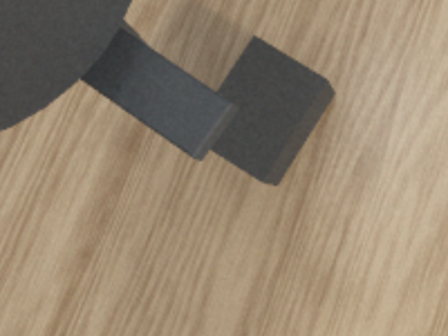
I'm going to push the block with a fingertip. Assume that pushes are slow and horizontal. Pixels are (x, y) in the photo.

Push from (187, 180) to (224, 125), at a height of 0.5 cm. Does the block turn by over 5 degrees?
Yes

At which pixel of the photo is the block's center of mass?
(266, 113)

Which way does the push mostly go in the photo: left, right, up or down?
up
